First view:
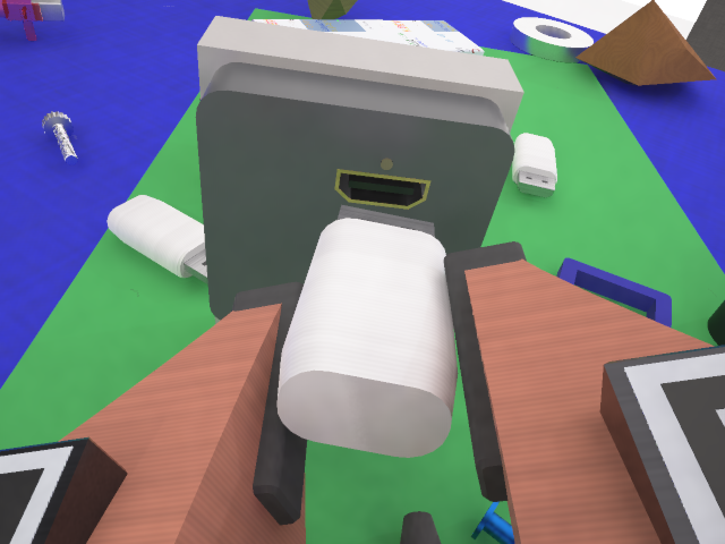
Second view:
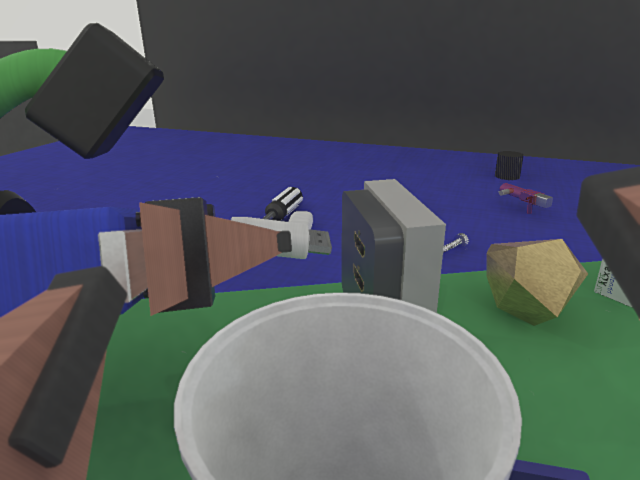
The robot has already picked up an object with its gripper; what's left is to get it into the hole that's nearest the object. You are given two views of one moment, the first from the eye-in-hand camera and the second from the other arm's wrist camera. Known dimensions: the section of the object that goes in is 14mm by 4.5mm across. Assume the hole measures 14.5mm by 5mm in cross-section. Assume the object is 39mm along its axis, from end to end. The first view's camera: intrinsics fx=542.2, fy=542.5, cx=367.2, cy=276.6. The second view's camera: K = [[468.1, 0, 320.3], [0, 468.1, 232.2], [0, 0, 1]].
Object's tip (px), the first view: (384, 226)
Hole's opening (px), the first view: (381, 190)
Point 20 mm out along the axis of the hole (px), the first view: (384, 269)
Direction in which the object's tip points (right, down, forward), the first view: [0.08, -0.52, 0.85]
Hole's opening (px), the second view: (359, 245)
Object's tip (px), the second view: (329, 244)
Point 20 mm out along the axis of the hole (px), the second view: (309, 250)
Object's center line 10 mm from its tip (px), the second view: (304, 241)
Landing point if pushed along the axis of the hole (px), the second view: (359, 241)
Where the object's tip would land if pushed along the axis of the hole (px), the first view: (383, 182)
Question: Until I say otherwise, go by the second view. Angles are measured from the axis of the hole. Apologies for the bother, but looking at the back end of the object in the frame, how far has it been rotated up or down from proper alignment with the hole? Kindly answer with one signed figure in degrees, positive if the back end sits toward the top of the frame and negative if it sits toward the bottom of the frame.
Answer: +12°
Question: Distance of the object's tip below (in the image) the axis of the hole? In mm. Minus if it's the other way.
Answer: -1.5
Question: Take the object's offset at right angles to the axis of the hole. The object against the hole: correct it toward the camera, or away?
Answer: away
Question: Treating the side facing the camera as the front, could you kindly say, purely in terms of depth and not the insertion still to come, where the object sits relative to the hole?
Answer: In front of it
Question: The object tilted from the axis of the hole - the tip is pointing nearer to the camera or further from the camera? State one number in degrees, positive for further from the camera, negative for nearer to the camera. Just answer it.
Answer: -1
